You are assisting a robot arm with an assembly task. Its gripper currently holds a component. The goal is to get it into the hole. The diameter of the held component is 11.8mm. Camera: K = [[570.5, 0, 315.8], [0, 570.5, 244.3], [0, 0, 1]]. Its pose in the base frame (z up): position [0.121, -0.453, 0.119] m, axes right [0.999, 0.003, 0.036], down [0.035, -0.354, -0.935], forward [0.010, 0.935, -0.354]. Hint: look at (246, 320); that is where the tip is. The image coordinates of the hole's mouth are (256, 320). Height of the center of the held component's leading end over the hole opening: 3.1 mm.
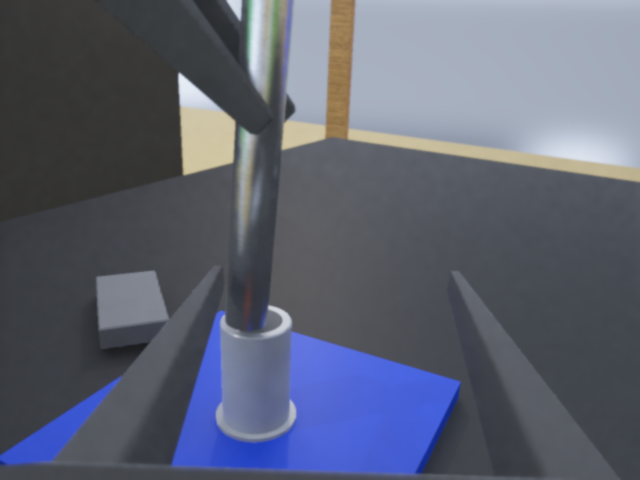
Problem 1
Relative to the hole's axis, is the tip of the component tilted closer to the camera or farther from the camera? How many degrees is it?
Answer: 1° farther
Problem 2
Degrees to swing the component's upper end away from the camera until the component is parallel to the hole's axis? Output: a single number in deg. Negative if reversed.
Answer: 1
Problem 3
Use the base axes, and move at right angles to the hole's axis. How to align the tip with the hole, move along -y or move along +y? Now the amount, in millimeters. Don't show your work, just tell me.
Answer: 5.9 mm +y
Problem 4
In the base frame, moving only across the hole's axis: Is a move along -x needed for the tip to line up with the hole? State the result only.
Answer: No
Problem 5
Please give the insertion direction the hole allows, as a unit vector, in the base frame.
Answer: [0.00, 0.00, -1.00]
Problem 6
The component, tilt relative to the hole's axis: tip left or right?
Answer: Left
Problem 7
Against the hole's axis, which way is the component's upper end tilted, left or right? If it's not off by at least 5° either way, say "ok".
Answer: ok
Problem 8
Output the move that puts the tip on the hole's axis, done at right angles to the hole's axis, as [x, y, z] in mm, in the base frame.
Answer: [2.2, 5.9, 0.0]
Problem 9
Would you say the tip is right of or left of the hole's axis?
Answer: Left
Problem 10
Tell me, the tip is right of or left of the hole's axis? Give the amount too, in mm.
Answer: 2.8 mm left
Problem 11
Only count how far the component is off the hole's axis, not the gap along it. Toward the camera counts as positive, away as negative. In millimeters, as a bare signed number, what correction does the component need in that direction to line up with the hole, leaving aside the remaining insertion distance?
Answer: -5.7
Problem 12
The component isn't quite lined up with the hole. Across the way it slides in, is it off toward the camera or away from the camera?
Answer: toward
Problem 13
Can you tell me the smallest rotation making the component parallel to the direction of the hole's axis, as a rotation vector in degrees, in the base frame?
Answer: [-1, -4, 0]
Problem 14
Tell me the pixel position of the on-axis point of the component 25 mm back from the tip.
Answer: (251, 236)
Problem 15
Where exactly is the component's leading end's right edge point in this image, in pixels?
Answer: (267, 321)
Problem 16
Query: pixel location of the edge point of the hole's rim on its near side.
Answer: (256, 333)
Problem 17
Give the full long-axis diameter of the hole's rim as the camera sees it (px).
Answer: 53
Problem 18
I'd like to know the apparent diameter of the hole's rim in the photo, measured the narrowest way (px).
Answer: 25
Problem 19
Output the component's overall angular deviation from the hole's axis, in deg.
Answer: 4
